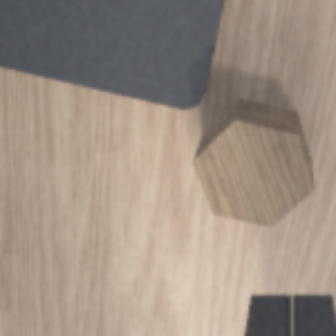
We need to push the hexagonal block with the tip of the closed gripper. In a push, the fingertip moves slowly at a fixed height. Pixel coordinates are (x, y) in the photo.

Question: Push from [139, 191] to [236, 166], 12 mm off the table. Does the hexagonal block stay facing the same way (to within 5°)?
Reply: Yes.
